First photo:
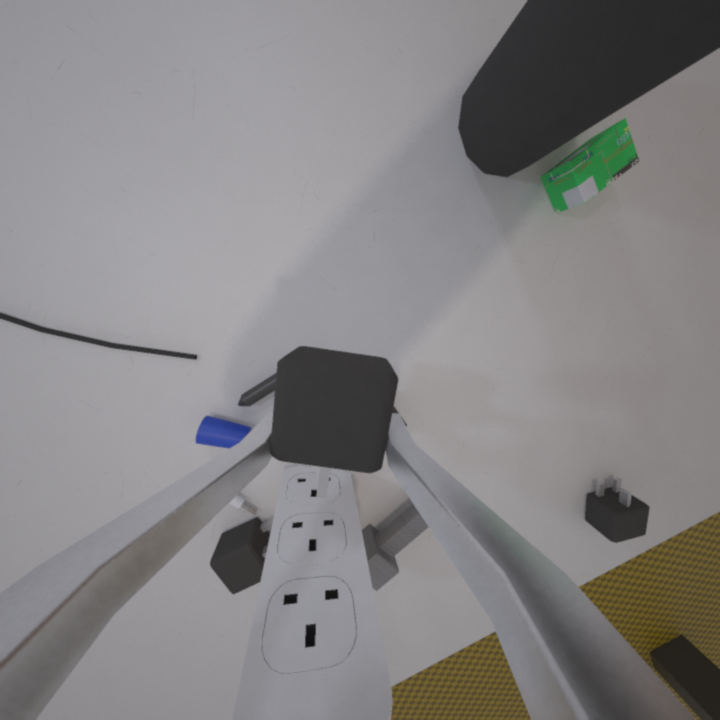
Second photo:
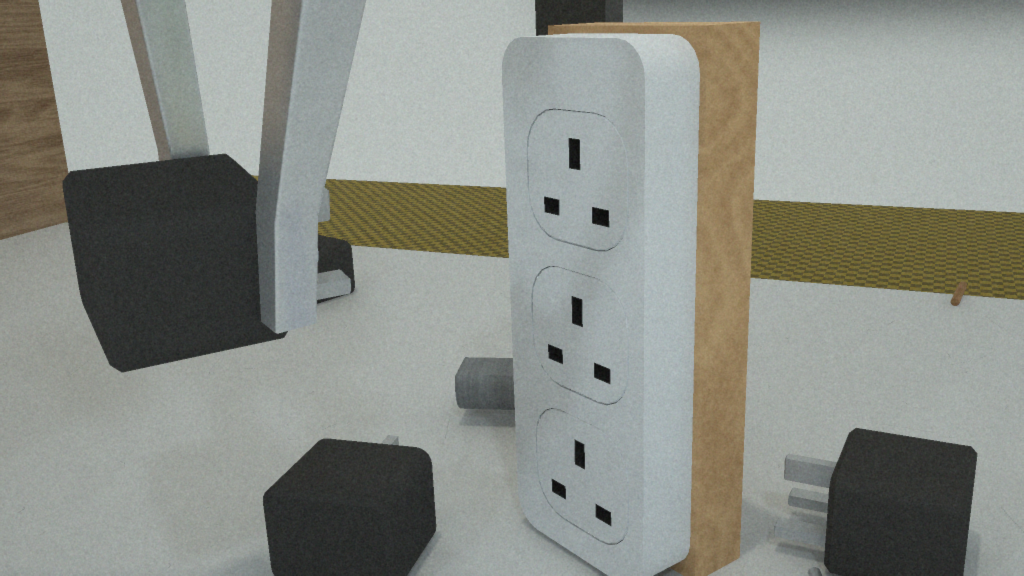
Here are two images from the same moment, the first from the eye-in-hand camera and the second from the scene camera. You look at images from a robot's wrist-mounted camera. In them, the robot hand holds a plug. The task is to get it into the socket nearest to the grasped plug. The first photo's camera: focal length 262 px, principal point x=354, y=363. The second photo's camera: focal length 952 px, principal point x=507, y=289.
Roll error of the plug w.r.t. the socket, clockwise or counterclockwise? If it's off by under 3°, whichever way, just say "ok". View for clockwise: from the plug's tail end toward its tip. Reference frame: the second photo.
Clockwise
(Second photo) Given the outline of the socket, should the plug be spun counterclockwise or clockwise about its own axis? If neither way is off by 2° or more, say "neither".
Counterclockwise
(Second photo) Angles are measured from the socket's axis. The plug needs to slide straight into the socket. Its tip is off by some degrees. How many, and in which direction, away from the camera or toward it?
6 degrees, toward the camera.
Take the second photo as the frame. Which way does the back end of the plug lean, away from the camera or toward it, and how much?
Away from the camera, 6 degrees.
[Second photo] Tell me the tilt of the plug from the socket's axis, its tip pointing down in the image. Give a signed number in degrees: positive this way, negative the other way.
+1
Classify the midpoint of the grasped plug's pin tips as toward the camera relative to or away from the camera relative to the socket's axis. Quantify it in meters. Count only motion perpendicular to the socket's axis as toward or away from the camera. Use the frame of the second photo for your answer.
Away, 0.0063 m
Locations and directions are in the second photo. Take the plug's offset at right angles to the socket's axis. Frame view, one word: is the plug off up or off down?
down
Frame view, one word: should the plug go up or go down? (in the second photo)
up
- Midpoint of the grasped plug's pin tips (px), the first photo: x=324, y=480
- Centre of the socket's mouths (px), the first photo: x=310, y=617
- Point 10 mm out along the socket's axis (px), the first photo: x=311, y=602
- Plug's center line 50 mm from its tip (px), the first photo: x=339, y=375
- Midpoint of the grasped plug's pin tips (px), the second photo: x=328, y=230
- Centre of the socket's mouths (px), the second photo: x=574, y=179
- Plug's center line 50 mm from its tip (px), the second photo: x=120, y=264
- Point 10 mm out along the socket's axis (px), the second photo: x=548, y=184
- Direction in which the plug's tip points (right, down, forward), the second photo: [0.86, -0.18, 0.48]
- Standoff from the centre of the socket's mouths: 0.0771 m
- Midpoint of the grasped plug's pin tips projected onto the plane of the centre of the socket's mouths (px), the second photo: x=562, y=186
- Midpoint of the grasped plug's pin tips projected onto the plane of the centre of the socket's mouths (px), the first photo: x=322, y=609
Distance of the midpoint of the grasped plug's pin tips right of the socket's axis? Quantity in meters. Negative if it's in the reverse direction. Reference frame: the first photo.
+0.0057
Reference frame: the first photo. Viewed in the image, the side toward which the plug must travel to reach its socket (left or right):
Left
